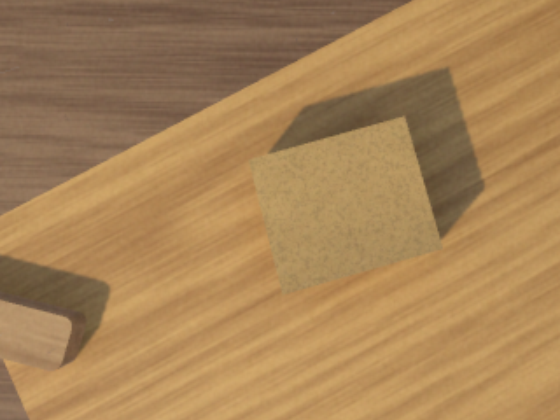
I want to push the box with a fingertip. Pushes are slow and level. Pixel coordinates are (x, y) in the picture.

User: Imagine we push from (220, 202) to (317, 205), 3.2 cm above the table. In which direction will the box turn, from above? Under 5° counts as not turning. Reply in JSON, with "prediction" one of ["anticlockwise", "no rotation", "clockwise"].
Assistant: {"prediction": "no rotation"}
